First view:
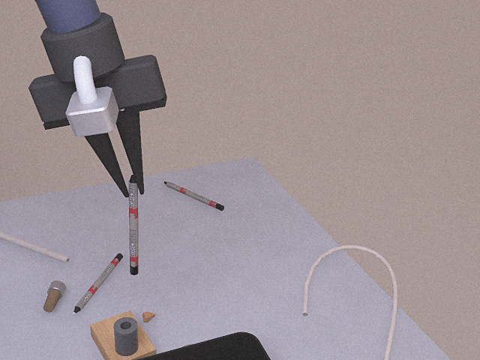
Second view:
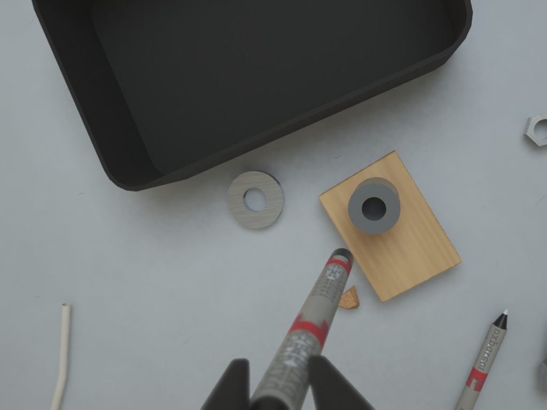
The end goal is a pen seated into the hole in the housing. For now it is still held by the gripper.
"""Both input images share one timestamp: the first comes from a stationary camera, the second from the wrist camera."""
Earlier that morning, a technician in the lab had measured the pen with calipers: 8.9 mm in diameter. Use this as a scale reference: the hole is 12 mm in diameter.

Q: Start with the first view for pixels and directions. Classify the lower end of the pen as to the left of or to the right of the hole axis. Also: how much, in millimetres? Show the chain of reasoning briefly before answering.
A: Leading end at (134, 273), hole at (125, 325)
Gap along the axis ≈ 66.4 mm
Pushed straight in, it lands at (135, 319)
Its miss has a component of 10.2 px to the right
Scale that way ≈ 0.93 px/mm
Offset = 10.2 / 0.93 = 11.0 mm
Answer: 11.0 mm right
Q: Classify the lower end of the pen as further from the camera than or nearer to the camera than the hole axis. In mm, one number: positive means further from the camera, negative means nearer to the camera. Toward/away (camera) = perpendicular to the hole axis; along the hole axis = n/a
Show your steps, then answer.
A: Leading end at (134, 273), hole at (125, 325)
Gap along the axis ≈ 66.4 mm
Pushed straight in, it lands at (135, 319)
Its miss has a component of 5.1 px further from the camera
Scale that way ≈ 0.65 px/mm
Offset = 5.1 / 0.65 = 7.8 mm
Answer: 7.8
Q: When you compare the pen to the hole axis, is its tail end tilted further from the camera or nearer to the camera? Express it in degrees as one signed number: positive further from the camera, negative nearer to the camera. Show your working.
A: If it were straight, the pen would be seen about 50° from end-on
It's seen about 50° from end-on
Its tail end leans 50 - 50 = 0°
Answer: 0
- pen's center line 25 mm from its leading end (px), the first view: (134, 254)
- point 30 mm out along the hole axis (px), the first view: (124, 304)
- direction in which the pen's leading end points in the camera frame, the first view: [-0.09, 0.85, 0.52]
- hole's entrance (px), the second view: (373, 208)
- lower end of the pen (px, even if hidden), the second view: (342, 258)
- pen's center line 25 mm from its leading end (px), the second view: (334, 276)
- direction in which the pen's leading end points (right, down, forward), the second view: [0.24, -0.14, 0.96]
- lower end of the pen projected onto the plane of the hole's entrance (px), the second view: (354, 227)
